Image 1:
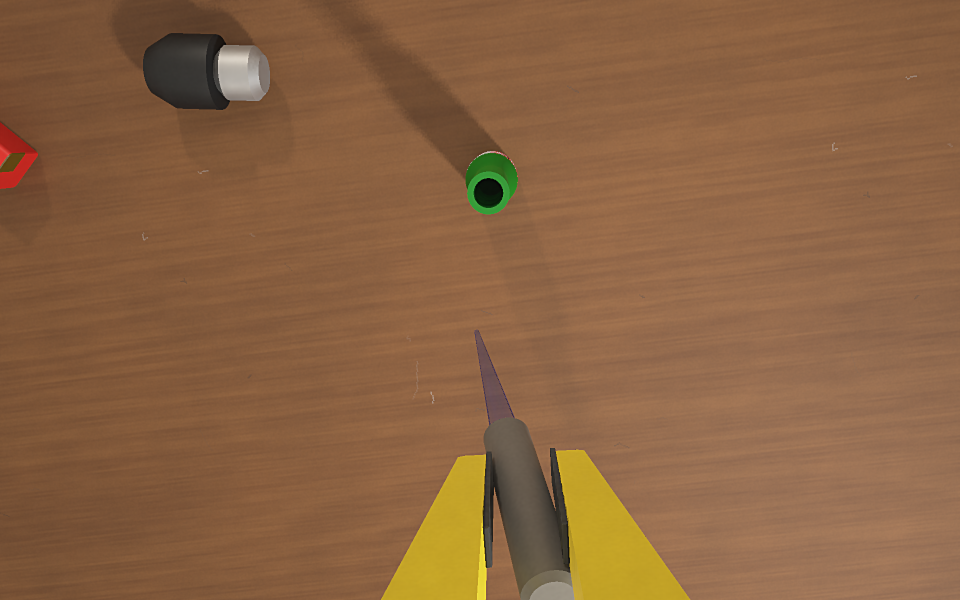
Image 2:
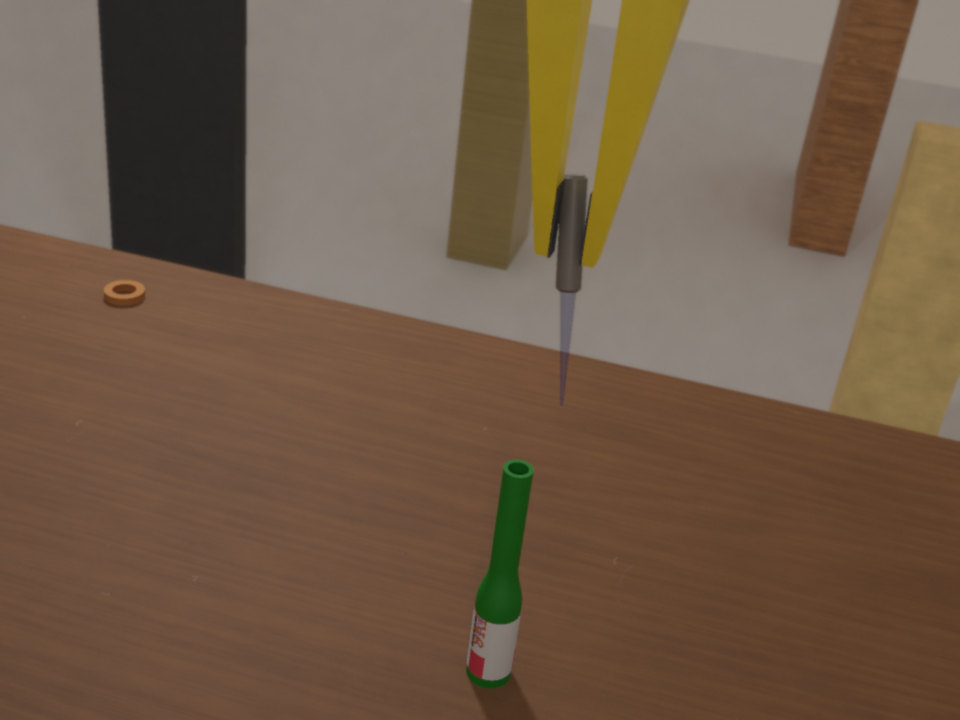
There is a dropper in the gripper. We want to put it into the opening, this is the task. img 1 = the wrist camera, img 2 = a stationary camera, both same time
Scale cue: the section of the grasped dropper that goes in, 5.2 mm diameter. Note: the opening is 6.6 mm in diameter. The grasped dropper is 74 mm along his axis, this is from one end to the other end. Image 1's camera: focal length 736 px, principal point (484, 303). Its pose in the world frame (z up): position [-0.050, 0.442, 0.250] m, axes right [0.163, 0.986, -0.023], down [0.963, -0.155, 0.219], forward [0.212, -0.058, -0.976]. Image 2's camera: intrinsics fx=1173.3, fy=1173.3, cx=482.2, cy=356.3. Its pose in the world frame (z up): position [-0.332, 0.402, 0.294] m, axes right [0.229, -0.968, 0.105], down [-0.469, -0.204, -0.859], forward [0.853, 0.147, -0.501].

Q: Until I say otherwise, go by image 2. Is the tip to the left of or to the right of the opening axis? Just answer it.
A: right
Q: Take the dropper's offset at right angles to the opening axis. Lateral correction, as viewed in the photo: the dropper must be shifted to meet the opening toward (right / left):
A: Left
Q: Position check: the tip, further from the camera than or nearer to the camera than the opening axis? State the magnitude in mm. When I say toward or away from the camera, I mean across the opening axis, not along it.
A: further, 28.1 mm
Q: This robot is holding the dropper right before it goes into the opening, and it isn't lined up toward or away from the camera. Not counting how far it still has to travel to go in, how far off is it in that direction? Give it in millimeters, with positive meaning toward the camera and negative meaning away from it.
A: -28.1 mm
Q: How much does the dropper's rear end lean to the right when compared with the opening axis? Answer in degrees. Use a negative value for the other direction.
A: -6
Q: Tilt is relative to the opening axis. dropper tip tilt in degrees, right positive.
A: 6
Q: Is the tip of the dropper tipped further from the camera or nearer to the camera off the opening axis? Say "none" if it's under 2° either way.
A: nearer
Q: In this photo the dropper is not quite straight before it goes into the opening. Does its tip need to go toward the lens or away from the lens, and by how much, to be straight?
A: Away from the lens, 16°
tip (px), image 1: (476, 331)
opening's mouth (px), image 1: (488, 193)
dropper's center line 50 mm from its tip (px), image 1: (518, 479)
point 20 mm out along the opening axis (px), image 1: (486, 200)
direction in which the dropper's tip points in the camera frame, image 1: [-0.14, -0.44, 0.89]
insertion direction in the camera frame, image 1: [0.02, -0.22, 0.98]
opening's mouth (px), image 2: (518, 468)
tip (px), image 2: (561, 405)
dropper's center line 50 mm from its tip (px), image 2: (570, 252)
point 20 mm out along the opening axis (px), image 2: (526, 414)
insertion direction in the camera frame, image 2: [-0.11, 0.86, 0.50]
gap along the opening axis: 7.3 mm
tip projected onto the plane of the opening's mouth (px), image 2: (558, 424)
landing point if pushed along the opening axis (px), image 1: (477, 323)
